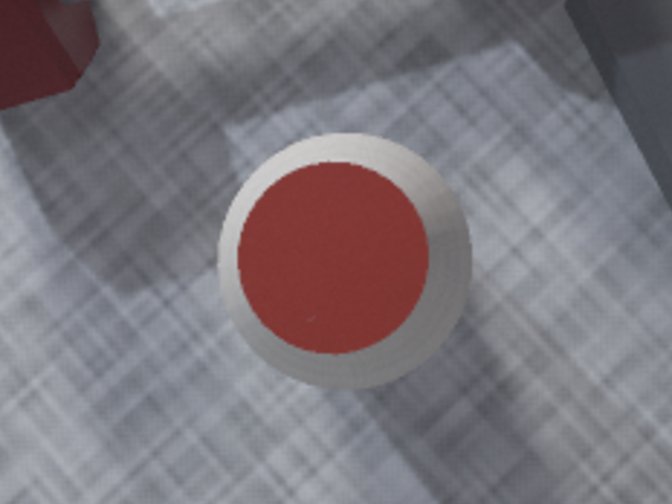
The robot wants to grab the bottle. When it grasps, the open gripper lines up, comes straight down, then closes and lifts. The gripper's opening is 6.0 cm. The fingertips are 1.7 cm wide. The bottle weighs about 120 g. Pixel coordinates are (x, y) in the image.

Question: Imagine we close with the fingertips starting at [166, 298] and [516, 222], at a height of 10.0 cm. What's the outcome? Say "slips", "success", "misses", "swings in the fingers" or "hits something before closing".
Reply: success
